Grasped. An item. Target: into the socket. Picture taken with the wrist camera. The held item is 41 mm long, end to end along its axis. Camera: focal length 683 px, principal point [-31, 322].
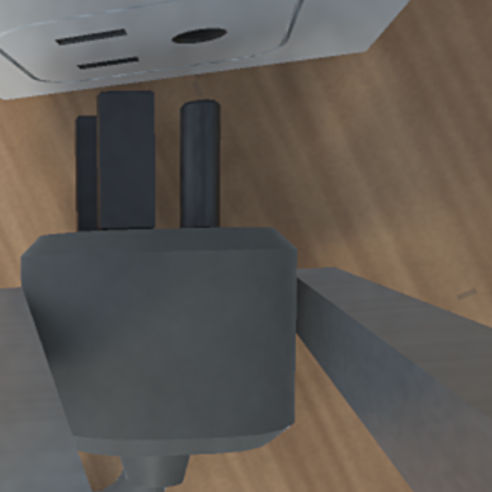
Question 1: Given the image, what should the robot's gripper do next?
Swing the item's tail end 2 degrees away from the camera, pivoting on its leading end. Turn it 22 degrees counterclockwise, as seen from its tail end. Move the item 0.07 cm left and 0.50 cm toward the camera. Then push it straight in.
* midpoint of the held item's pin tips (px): [152, 103]
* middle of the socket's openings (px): [145, 44]
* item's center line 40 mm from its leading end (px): [154, 424]
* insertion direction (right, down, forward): [-0.06, -0.99, -0.12]
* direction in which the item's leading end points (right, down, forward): [-0.03, -1.00, -0.09]

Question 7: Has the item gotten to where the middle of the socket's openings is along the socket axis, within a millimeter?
no
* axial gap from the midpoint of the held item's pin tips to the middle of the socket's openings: 0.58 cm
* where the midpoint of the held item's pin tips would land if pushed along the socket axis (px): [151, 54]
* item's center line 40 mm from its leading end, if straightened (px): [161, 421]
